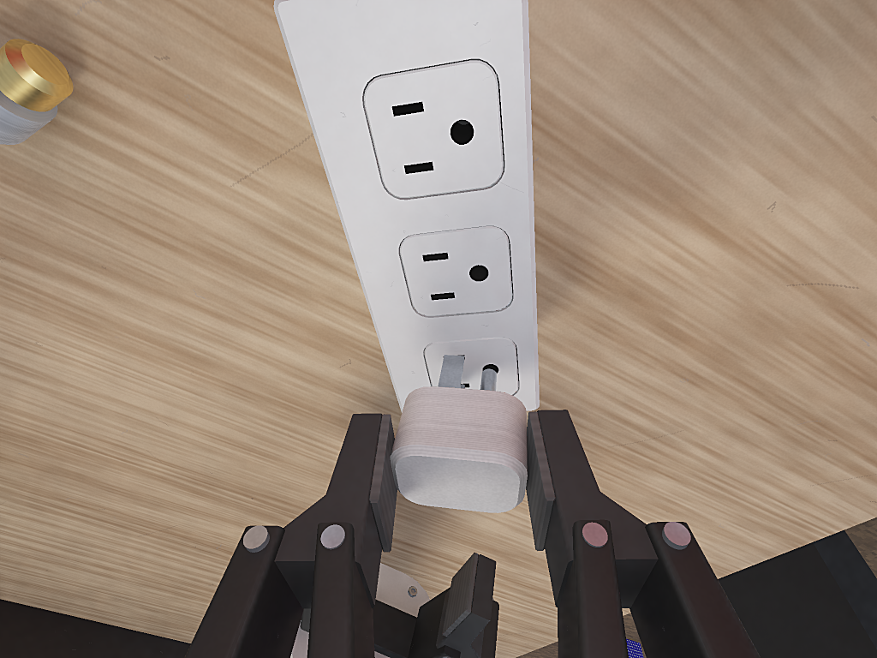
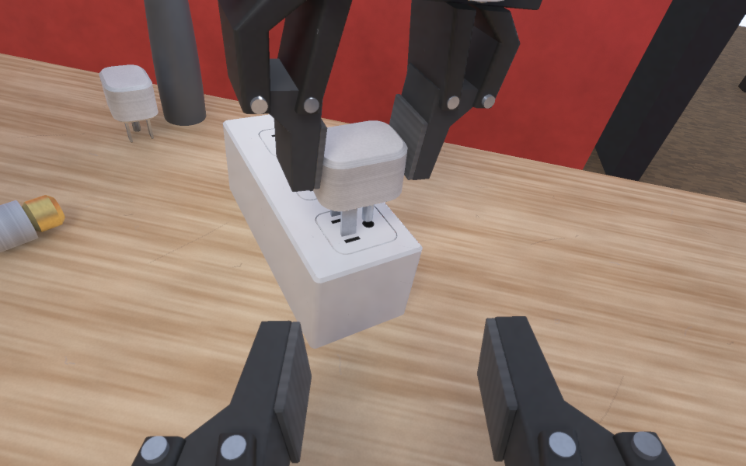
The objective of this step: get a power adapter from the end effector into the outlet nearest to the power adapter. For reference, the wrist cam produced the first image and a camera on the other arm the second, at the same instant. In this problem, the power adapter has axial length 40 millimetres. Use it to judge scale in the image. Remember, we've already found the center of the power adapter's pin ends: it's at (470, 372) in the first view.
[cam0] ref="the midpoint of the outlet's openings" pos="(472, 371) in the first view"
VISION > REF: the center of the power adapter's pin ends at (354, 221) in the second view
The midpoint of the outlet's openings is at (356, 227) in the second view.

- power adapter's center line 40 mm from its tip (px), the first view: (456, 484)
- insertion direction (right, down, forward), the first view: [0.07, -0.62, 0.78]
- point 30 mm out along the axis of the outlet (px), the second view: (364, 168)
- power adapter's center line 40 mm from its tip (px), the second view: (358, 140)
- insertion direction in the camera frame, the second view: [-0.13, 0.73, 0.67]
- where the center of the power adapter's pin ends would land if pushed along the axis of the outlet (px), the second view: (353, 225)
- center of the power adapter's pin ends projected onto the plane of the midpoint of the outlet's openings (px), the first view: (471, 368)
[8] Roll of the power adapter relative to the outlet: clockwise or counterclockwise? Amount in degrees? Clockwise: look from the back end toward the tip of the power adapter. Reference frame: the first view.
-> clockwise, 6°
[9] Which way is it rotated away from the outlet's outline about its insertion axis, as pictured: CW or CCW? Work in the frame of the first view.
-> CW
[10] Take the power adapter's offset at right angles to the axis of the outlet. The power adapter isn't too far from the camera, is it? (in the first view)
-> No, it isn't.
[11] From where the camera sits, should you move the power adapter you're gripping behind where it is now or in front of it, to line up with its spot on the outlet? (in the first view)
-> Behind
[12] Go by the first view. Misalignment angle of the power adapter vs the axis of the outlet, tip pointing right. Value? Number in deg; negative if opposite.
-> 4
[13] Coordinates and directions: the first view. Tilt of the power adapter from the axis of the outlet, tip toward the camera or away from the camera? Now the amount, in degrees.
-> toward, 1°
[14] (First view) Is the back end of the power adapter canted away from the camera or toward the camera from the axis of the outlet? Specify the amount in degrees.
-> away, 1°
